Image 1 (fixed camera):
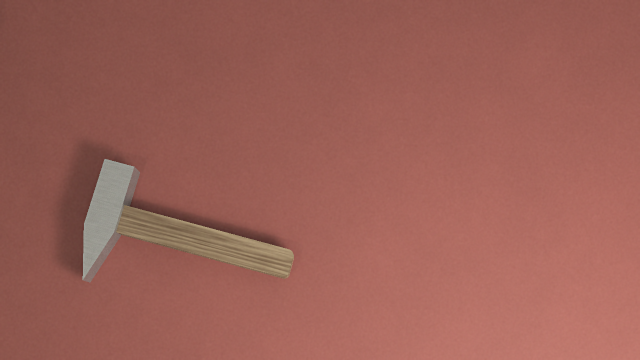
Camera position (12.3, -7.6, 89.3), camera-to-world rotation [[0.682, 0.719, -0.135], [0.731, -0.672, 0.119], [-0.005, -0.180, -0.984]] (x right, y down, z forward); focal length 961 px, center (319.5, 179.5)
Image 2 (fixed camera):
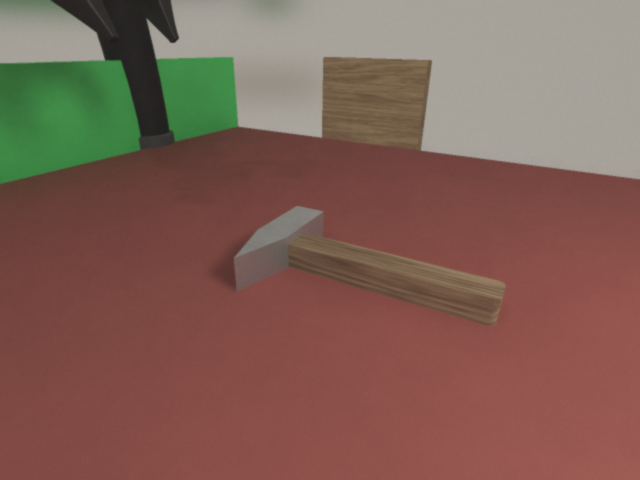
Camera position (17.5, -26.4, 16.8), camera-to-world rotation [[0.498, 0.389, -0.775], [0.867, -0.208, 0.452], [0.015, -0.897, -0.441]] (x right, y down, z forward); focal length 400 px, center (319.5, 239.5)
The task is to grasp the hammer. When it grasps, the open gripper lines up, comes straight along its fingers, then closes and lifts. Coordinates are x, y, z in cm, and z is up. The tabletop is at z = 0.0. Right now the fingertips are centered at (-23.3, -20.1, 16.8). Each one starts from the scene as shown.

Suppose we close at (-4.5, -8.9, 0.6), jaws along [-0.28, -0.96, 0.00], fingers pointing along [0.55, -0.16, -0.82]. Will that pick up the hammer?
No

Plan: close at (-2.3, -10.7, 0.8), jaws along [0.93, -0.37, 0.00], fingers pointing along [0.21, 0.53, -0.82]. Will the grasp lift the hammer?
No.

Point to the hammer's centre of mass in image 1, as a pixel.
(116, 214)
